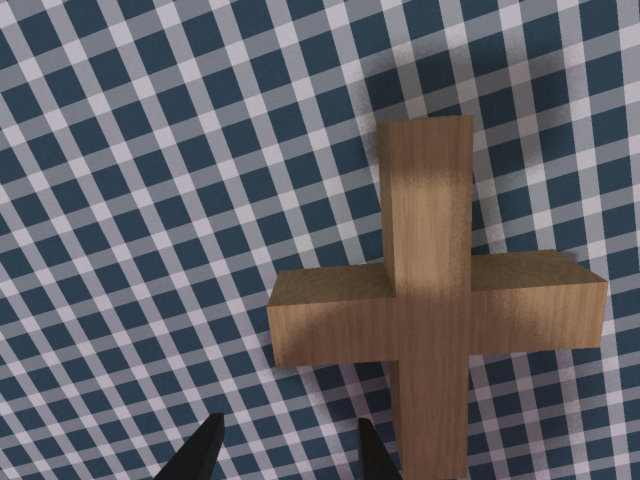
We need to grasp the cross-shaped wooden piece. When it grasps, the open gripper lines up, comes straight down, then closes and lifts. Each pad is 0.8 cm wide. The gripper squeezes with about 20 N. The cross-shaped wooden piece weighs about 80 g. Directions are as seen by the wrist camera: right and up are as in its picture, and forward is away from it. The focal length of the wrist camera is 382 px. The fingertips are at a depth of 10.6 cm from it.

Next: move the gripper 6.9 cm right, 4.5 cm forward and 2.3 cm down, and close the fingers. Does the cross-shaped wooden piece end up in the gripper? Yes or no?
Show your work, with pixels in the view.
Open fingertips: (426, 427) and (521, 430)
Their height above the table: 1.2 cm
Way in: a finger hits the cross-shaped wooden piece at (433, 456).
Answer: No

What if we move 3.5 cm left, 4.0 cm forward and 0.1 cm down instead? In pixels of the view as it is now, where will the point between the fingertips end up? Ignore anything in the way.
(208, 376)

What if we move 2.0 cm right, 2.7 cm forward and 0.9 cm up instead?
(355, 361)
